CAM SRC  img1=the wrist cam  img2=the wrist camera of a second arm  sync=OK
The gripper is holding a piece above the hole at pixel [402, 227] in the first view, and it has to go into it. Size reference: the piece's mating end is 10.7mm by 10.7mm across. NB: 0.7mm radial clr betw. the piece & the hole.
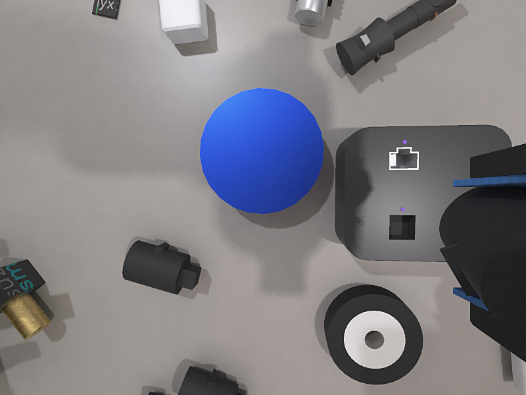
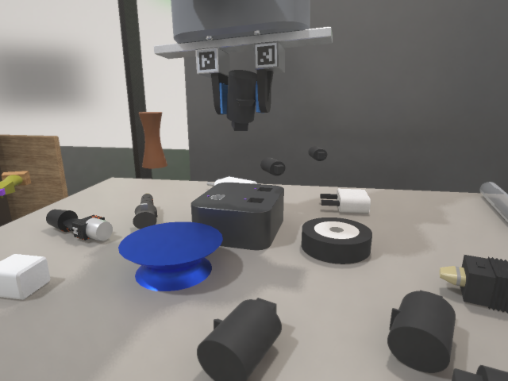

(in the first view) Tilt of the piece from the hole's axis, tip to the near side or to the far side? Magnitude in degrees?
Far side, 10.9°

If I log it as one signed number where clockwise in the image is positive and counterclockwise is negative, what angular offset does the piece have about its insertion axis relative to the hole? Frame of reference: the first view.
-30.5°

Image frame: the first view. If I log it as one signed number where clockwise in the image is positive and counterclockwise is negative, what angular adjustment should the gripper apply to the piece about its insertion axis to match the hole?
30.5°

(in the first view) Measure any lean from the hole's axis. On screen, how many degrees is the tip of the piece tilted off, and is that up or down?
12.8°, up

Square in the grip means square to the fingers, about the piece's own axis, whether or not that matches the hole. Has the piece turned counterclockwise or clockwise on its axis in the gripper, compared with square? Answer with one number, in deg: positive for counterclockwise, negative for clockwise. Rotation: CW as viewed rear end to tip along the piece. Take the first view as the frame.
28.4

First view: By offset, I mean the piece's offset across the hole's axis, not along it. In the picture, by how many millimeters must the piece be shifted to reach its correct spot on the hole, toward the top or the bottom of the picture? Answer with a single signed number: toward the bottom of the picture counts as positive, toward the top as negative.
+12.7 mm
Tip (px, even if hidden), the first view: (479, 214)
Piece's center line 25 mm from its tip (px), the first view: (520, 245)
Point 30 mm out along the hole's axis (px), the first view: (431, 239)
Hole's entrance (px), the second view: (255, 200)
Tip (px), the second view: (239, 128)
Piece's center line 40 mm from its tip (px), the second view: (243, 75)
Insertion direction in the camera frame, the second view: [0.00, 0.96, 0.28]
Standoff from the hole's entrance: 57.7 mm
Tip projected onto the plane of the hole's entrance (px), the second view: (240, 198)
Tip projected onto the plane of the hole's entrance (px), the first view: (403, 200)

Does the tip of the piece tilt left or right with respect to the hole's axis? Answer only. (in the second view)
Left
